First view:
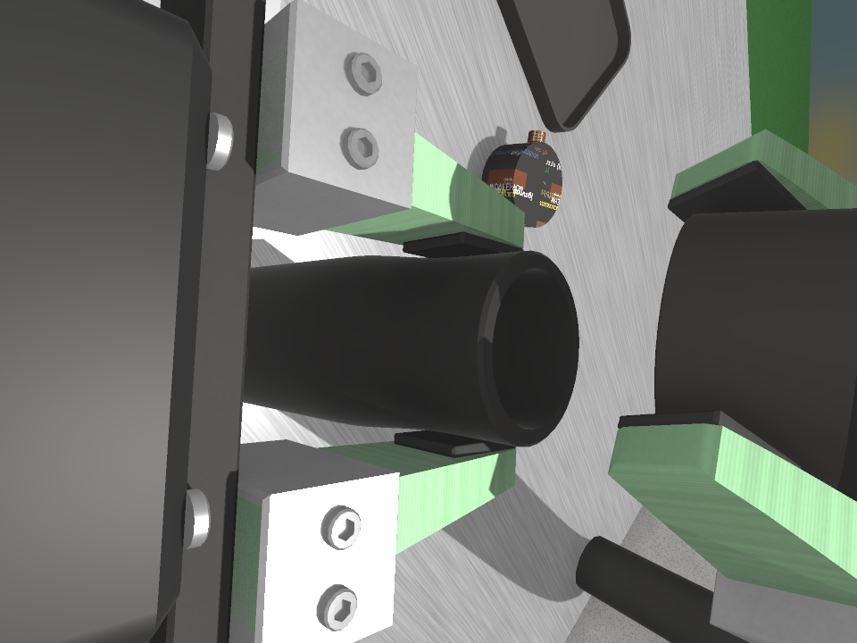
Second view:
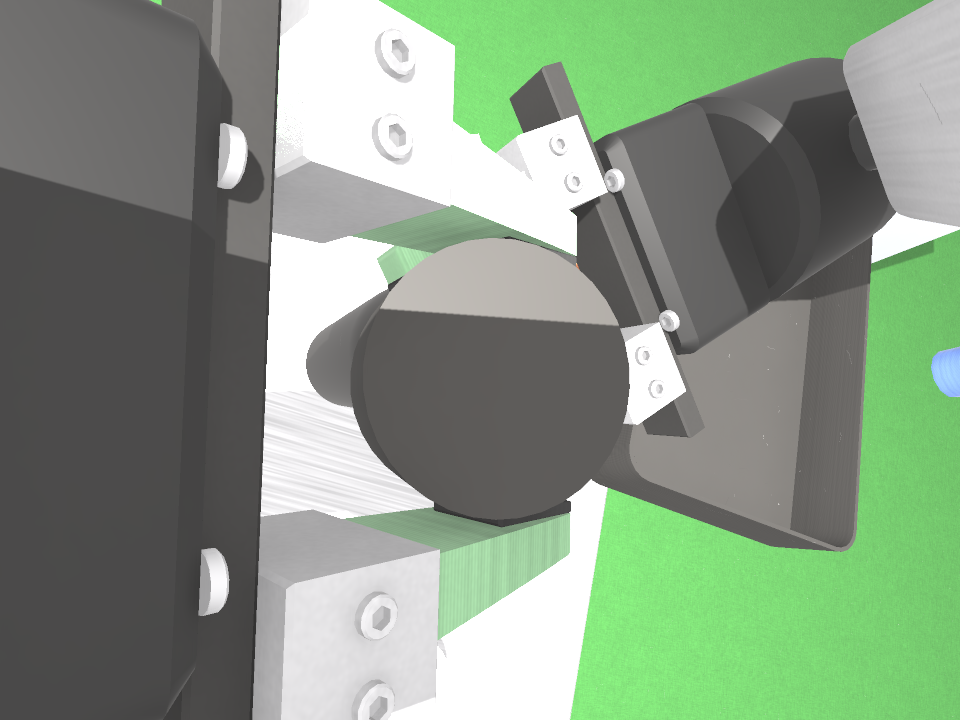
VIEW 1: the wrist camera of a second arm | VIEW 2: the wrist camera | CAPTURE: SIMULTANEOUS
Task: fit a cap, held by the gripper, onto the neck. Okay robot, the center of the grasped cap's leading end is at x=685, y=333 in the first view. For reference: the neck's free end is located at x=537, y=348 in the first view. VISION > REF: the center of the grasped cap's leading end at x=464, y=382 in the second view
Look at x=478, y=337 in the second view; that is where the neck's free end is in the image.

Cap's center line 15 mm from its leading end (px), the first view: x=813, y=345
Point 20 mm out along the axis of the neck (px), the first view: x=681, y=356
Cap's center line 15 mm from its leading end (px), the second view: x=495, y=378
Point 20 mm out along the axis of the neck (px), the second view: x=529, y=327
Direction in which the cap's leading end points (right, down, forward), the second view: [-0.28, 0.06, 0.96]
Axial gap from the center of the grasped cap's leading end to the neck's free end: 0.0171 m
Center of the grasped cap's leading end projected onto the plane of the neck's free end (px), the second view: x=429, y=383
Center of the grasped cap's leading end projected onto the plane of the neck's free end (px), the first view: x=575, y=331
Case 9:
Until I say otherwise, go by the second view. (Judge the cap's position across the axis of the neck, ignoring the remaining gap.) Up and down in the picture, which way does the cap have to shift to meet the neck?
Up
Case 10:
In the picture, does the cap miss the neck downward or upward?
It misses downward in the picture.
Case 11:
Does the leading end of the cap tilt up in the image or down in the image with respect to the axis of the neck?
Down
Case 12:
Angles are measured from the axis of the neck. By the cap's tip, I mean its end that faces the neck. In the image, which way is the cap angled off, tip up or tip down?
Tip down
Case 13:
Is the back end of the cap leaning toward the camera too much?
Yes
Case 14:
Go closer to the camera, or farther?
Farther.
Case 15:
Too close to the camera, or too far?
Too close.
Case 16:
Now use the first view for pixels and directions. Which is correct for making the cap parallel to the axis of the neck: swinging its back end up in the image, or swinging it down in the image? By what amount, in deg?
Up, 4.1 degrees
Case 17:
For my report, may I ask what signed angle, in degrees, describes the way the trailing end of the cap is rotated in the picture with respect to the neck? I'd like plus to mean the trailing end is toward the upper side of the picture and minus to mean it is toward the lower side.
-4.1°
